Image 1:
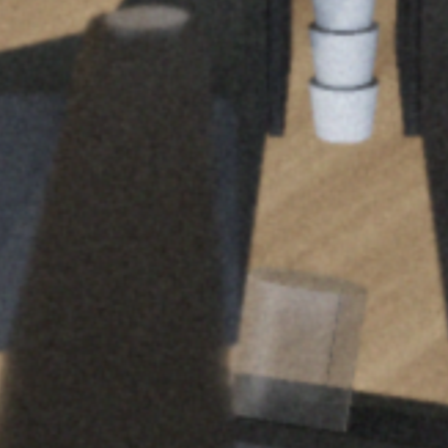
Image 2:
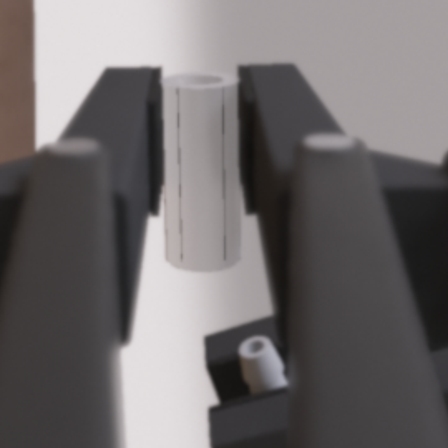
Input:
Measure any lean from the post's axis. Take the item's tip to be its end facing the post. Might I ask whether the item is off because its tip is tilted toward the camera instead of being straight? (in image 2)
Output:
Yes
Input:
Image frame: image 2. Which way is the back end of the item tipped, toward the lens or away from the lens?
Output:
Away from the lens
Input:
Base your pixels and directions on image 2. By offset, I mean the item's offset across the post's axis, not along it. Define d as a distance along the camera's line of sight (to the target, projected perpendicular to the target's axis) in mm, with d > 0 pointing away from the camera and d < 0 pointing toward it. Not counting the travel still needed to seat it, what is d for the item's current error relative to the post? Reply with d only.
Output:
3.6
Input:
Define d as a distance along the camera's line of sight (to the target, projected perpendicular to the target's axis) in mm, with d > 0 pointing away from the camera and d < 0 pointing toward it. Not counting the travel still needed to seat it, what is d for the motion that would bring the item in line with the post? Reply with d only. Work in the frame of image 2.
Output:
-3.6
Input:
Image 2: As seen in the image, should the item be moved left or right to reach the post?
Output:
Right
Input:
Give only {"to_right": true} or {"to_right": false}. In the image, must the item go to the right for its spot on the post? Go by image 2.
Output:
{"to_right": true}
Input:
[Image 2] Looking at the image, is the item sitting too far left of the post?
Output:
Yes
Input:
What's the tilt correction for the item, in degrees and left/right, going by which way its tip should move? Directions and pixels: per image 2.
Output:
17° right
